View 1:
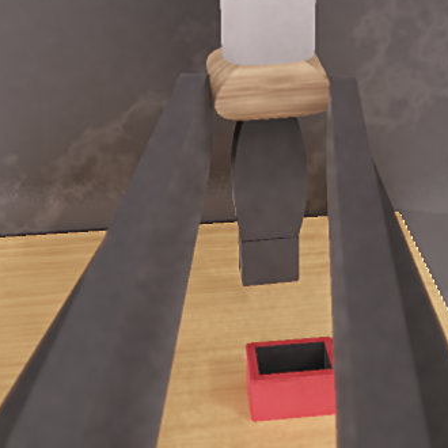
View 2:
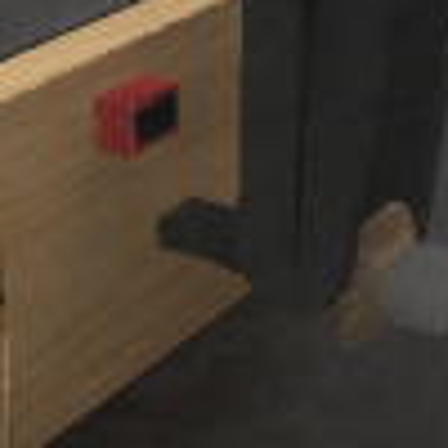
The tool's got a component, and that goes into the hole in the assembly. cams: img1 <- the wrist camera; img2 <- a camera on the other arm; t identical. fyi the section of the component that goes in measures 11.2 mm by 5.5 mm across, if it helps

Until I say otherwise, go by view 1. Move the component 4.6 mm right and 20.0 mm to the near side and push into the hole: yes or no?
Yes. It's already straight, so go ahead.
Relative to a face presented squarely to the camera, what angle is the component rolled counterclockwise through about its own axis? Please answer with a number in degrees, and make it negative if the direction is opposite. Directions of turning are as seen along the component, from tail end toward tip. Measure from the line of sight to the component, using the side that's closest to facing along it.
+8.7
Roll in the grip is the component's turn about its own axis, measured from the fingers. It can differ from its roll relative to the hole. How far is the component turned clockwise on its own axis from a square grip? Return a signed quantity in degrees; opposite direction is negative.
-11.2
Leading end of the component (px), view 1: (268, 275)
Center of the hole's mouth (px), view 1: (292, 357)
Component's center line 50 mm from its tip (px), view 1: (268, 39)
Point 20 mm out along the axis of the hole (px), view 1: (293, 258)
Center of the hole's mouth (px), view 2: (156, 119)
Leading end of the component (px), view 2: (174, 220)
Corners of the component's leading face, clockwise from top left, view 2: (157, 219), (189, 197), (191, 222), (158, 245)
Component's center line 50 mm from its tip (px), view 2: (414, 284)
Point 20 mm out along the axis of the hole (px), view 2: (246, 142)
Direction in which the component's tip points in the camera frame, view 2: [-0.81, -0.09, 0.58]
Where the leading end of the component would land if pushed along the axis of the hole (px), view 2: (164, 217)
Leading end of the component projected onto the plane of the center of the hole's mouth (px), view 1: (268, 285)
